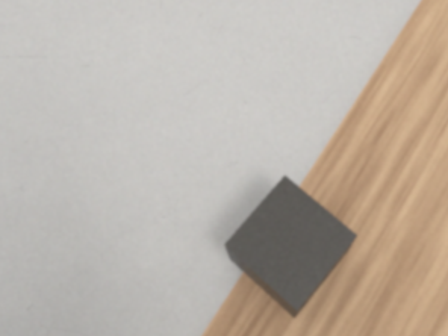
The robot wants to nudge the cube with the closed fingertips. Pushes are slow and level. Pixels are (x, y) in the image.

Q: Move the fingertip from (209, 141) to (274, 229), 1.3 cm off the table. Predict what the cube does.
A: It slides along with almost no turn.
